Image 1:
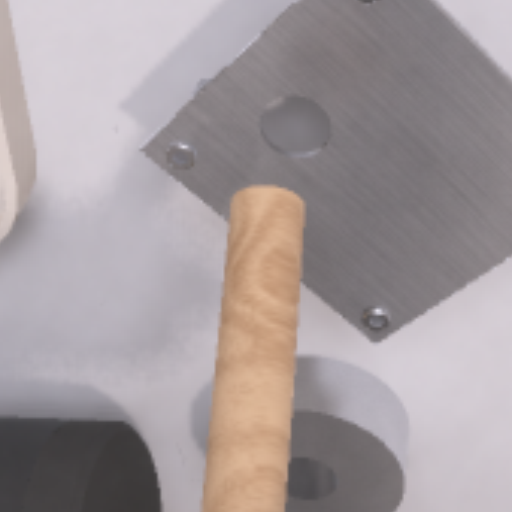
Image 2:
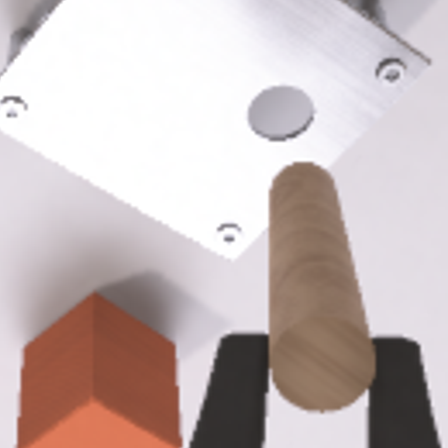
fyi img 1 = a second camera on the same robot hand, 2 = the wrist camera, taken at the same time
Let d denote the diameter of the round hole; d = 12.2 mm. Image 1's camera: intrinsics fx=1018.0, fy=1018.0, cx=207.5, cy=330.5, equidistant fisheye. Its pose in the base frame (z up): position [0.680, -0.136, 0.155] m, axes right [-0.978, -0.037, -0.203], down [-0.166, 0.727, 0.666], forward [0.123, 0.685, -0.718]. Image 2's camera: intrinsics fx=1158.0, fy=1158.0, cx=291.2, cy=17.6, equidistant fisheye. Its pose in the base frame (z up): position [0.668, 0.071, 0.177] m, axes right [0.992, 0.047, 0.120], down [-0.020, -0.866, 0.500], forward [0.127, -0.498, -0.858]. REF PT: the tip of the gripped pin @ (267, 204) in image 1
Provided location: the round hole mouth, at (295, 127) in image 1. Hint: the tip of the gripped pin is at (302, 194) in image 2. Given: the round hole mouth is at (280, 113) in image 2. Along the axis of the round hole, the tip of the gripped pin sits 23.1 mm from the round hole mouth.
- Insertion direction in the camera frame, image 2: [-0.12, -0.50, 0.86]
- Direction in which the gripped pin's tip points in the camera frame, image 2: [-0.02, -0.10, 0.99]
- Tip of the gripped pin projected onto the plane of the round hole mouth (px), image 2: (286, 113)
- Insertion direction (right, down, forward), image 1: [0.20, -0.67, 0.72]
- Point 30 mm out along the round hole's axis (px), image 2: (302, 221)
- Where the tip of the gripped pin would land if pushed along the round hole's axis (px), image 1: (289, 126)
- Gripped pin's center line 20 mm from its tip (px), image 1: (258, 328)

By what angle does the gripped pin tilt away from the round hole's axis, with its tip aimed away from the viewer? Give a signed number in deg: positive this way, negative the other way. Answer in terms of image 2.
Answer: 24.8
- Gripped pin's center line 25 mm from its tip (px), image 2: (308, 239)
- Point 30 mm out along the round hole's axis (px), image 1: (267, 233)

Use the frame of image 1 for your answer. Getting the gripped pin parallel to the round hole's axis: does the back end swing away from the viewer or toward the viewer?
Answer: Toward

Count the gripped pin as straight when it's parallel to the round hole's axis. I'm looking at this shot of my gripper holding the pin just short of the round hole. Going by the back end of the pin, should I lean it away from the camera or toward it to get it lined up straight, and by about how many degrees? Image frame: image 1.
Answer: Toward the camera, 23.1°
